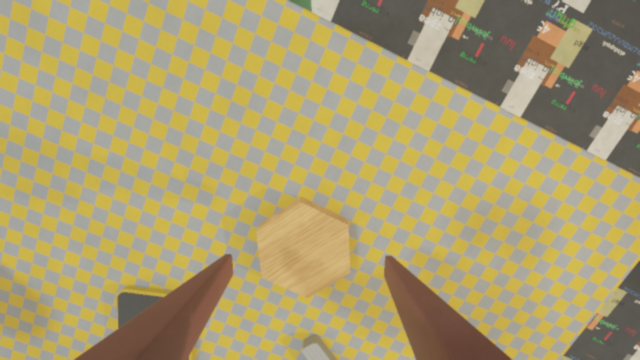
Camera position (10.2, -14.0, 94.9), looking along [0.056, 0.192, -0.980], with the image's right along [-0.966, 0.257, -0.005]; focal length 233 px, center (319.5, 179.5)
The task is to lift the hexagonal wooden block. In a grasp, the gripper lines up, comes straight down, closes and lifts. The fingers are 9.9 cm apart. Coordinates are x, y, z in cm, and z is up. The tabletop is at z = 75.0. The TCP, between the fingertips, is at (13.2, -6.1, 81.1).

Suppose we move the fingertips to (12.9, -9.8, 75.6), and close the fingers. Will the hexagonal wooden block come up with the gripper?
No.

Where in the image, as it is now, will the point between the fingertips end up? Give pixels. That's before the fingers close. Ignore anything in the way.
(303, 189)

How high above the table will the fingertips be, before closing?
0.6 cm

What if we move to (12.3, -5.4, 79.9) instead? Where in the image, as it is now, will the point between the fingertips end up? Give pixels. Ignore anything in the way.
(323, 261)

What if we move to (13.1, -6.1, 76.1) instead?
(312, 232)
